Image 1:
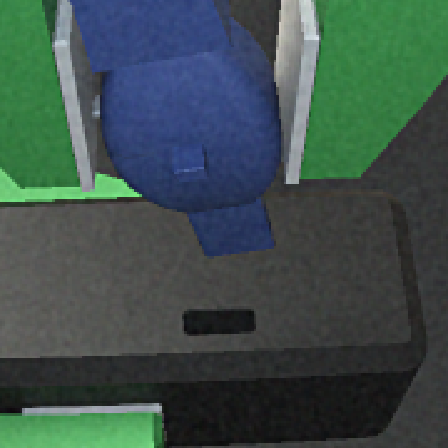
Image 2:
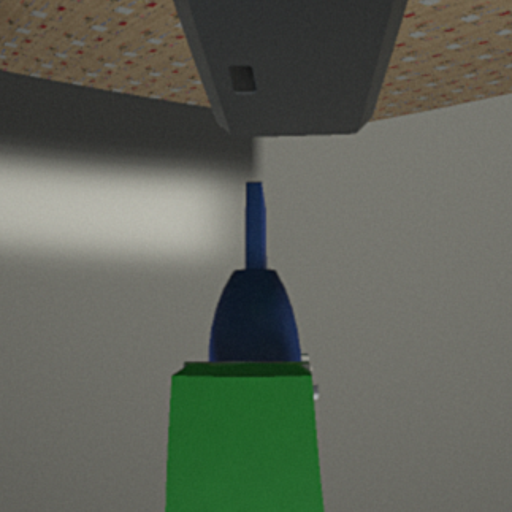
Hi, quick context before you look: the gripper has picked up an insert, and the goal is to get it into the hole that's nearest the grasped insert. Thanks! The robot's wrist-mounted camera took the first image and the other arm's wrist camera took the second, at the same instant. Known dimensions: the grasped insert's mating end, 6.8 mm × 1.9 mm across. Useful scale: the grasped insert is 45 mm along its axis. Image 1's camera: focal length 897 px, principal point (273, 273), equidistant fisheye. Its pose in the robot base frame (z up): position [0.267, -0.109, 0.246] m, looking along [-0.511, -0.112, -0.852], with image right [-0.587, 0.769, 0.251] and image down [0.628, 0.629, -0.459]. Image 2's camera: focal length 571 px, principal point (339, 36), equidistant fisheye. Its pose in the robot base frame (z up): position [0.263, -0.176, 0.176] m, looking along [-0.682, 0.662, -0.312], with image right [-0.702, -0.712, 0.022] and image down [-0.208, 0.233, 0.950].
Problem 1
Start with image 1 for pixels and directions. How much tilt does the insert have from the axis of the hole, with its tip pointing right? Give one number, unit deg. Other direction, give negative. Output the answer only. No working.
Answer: 12
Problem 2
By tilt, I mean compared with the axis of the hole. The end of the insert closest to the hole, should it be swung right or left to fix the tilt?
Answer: It should be swung left.
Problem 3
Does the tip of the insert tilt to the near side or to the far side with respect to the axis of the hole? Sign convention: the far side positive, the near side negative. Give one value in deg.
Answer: 1
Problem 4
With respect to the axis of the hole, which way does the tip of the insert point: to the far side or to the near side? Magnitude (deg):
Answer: 1° to the far side
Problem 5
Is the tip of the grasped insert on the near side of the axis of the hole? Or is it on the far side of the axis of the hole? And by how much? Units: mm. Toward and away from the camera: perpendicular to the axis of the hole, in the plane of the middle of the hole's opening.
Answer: 1.6 mm to the far side
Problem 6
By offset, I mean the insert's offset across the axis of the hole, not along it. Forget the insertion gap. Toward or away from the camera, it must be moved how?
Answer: Toward the camera
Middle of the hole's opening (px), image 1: (219, 321)
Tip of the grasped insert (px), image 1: (239, 245)
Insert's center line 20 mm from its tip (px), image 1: (193, 119)
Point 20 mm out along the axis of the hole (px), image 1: (222, 223)
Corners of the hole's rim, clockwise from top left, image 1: (184, 310), (254, 308), (256, 331), (184, 334)
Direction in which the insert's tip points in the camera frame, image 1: [0.15, 0.47, 0.87]
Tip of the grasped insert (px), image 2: (256, 193)
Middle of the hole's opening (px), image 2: (242, 80)
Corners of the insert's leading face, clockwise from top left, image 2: (245, 180), (262, 180), (266, 205), (250, 206)
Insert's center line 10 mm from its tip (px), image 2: (256, 276)
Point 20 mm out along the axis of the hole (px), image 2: (242, 245)
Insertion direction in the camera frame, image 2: [-0.06, -0.87, 0.48]
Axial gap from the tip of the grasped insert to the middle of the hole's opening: 13.6 mm
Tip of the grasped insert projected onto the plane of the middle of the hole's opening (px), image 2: (255, 86)
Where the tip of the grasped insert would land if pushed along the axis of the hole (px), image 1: (236, 308)
